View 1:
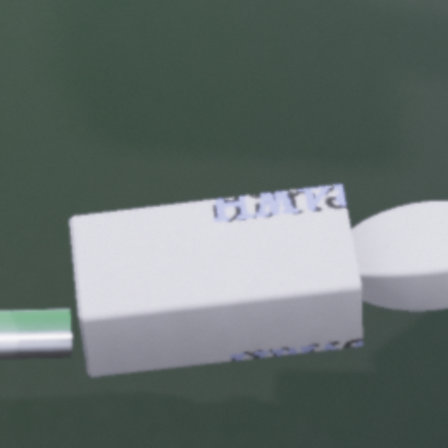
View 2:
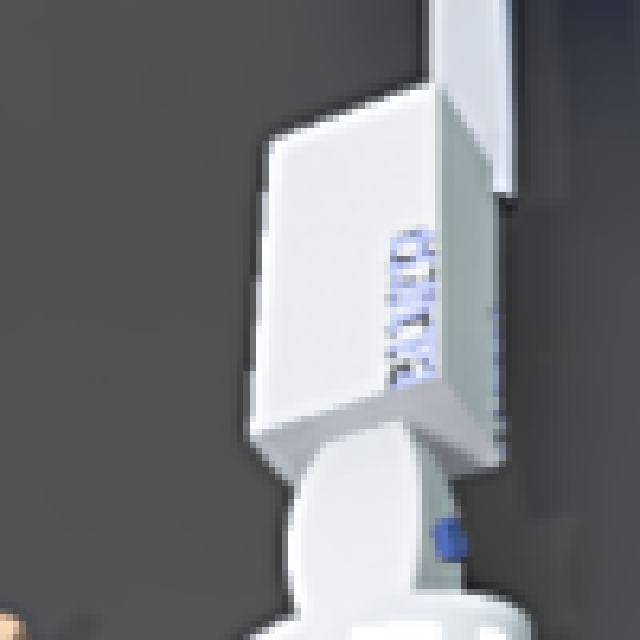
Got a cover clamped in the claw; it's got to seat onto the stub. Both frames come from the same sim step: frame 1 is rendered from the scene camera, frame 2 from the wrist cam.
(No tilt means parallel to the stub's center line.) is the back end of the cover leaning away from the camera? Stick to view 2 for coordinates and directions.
no
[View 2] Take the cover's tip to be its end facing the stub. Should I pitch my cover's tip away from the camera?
No.
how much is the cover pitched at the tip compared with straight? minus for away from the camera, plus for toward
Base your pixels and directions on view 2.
-6°
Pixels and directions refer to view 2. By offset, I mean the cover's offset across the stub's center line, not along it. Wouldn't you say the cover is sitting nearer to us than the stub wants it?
Yes
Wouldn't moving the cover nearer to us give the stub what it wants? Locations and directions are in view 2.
No
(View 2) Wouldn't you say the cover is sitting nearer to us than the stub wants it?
Yes
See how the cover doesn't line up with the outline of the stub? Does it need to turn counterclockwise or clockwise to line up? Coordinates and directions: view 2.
clockwise
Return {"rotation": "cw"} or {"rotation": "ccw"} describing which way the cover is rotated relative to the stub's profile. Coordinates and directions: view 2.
{"rotation": "ccw"}
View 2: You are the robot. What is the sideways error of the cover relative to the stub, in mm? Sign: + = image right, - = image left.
-5.7 mm
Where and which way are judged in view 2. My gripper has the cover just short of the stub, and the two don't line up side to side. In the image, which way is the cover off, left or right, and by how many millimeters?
Left, 5.7 mm
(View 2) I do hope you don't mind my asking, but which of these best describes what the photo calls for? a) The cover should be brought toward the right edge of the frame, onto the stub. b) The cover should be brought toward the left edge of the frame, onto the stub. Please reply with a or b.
a
